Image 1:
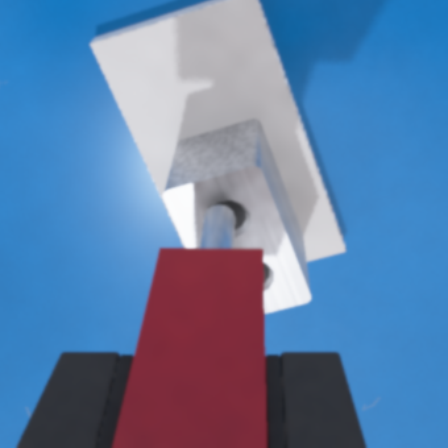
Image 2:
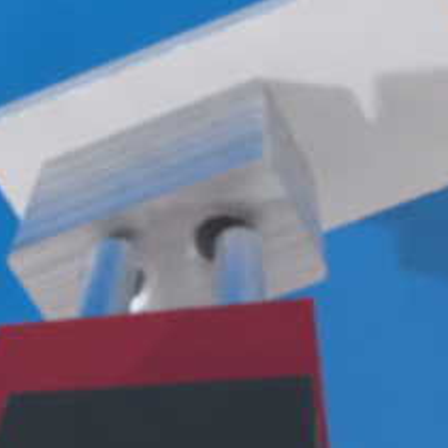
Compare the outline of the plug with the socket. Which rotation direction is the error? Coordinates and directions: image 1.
Clockwise
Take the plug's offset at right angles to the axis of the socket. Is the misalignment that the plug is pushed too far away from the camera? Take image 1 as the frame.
No
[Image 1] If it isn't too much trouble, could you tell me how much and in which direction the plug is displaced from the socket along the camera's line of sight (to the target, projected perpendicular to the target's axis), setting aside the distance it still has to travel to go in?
1.1 mm toward the camera
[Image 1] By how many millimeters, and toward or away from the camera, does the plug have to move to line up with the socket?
1.1 mm away from the camera.
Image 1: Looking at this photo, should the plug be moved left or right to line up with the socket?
It should be moved right.
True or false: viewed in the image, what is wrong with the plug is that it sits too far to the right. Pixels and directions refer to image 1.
False
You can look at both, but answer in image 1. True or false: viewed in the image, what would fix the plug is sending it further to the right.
True
